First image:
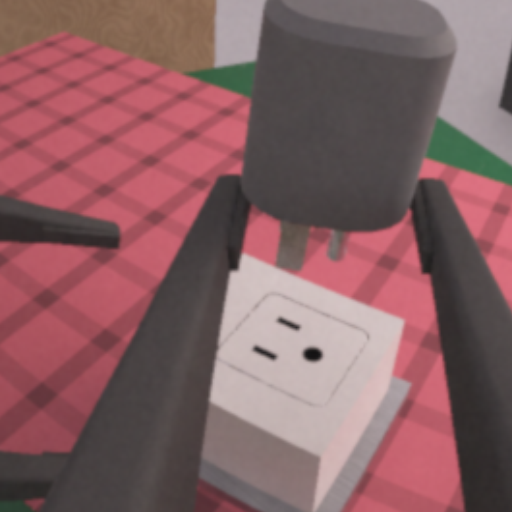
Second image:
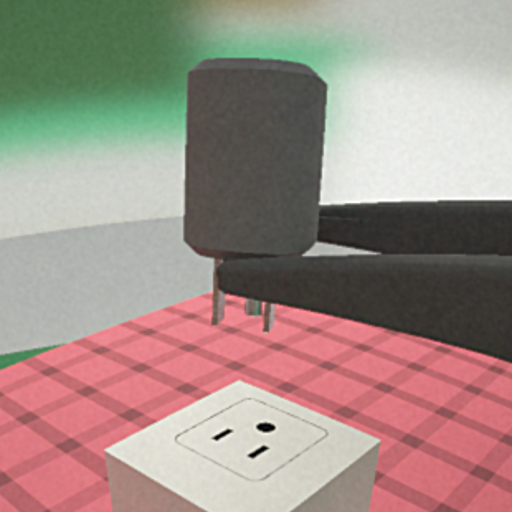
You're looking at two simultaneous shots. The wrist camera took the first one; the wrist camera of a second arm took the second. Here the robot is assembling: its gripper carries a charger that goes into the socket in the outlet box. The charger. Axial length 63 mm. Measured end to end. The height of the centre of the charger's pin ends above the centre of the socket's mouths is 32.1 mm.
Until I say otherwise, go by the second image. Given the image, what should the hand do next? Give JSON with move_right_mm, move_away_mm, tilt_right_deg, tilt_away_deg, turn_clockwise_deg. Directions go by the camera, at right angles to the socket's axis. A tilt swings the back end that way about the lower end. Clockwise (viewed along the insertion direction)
{"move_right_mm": 1.7, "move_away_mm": -3.1, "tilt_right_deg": -3, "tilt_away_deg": -5, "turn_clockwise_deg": 27}
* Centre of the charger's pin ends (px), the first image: (311,253)
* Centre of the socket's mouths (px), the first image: (293,345)
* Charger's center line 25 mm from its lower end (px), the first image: (328,169)
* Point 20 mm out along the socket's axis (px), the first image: (297,294)
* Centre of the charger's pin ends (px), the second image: (247,321)
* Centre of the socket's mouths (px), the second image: (252,435)
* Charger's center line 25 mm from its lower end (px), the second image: (253,223)
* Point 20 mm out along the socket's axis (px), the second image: (253,369)
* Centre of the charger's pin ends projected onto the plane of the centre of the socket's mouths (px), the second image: (246,429)
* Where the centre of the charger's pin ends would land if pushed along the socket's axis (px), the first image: (303,339)
